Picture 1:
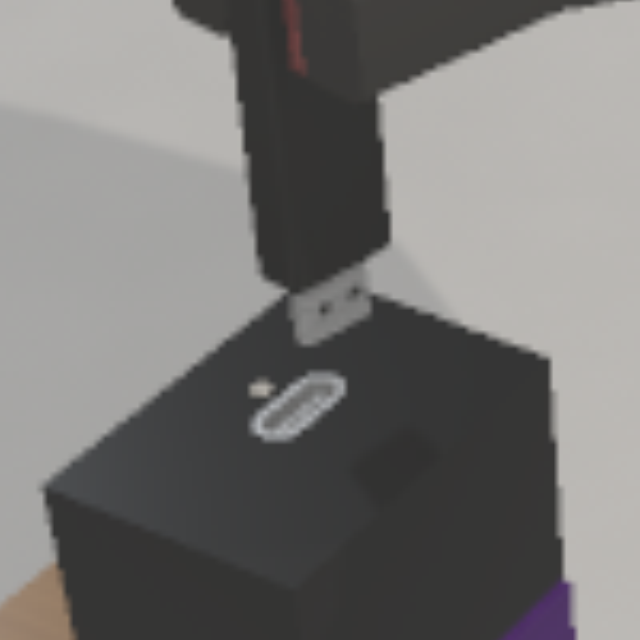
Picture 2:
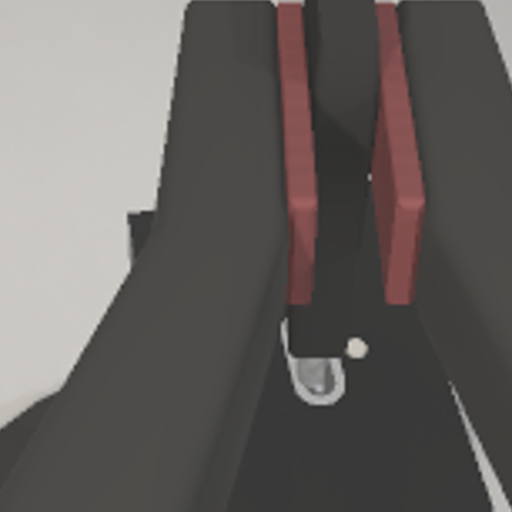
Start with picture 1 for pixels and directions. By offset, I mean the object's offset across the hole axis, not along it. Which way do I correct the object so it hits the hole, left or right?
left

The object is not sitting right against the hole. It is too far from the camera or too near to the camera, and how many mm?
Too far from the camera, by 2.0 mm.

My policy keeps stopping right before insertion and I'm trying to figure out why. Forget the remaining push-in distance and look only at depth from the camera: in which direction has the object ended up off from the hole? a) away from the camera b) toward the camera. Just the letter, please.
a

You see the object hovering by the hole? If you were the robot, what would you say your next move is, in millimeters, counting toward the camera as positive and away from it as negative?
+2.0 mm

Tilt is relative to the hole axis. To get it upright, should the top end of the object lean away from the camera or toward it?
toward

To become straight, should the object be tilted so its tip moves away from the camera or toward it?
It should be tilted so its tip moves away from the camera.

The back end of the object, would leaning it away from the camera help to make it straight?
No

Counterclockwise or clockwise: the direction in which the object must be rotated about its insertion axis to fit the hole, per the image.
counterclockwise

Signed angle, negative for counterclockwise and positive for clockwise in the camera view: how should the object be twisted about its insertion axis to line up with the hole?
-10°

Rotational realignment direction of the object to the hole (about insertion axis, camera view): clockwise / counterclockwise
counterclockwise
